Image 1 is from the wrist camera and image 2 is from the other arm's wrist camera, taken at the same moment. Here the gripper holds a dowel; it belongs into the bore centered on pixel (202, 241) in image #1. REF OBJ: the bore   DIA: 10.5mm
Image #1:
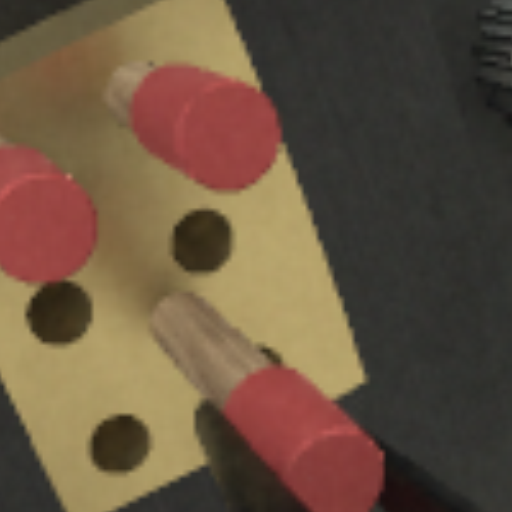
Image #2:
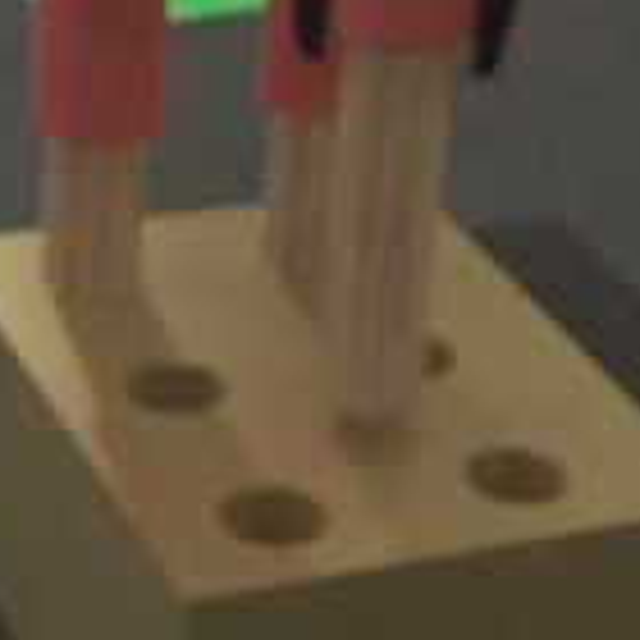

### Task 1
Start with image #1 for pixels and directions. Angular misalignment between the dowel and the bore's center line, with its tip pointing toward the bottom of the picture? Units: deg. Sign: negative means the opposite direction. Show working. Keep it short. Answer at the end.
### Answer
Tip at (178, 319)
50 mm back along its center line: (301, 450)
If it were straight, that would be at (303, 452)
The difference has a component of 2.0 px toward the top of the picture
At about 7.96 px/mm, that's 2.0 / 7.96 = 0.3 mm
Its rear end leans asin(0.3 / 50) = 0° that way
Answer: 0
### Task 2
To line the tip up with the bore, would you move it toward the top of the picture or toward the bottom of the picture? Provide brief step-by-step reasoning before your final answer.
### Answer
Tip at (178, 319), bore at (202, 241)
Gap along the axis ≈ 0.9 mm
Pushed straight in, it lands at (176, 317)
Its miss has a component of 76.4 px toward the bottom of the picture
Scale that way ≈ 6.26 px/mm
Offset = 76.4 / 6.26 = 12.2 mm
Answer: Up
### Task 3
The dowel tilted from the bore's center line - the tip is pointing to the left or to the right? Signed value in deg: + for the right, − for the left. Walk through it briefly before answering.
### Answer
Tip at (178, 319)
50 mm back along its center line: (301, 450)
If it were straight, that would be at (303, 452)
The difference has a component of 2.2 px to the left
At about 7.55 px/mm, that's 2.2 / 7.55 = 0.3 mm
Its rear end leans asin(0.3 / 50) = 0° that way
Answer: 0
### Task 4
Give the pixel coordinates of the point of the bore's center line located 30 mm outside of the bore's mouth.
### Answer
(275, 299)
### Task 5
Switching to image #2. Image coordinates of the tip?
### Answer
(368, 401)
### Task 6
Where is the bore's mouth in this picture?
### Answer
(405, 354)
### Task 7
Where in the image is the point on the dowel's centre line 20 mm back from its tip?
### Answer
(384, 217)
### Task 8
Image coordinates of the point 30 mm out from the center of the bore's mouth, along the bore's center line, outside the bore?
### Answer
(432, 83)
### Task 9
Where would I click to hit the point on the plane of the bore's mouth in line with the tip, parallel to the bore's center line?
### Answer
(368, 410)
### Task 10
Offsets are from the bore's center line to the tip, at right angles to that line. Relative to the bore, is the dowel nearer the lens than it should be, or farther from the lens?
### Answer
Nearer
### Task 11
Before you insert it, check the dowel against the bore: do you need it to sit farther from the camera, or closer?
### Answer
Farther
